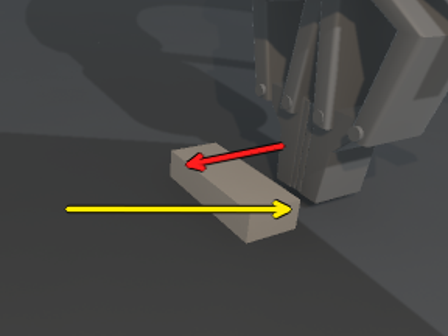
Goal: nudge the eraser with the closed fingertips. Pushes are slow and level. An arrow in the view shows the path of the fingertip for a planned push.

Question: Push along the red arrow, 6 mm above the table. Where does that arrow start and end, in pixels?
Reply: From (281, 146) to (189, 164)

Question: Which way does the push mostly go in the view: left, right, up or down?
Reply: left

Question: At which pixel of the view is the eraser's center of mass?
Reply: (228, 186)

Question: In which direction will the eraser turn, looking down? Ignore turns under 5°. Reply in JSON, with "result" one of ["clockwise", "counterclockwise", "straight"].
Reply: {"result": "counterclockwise"}
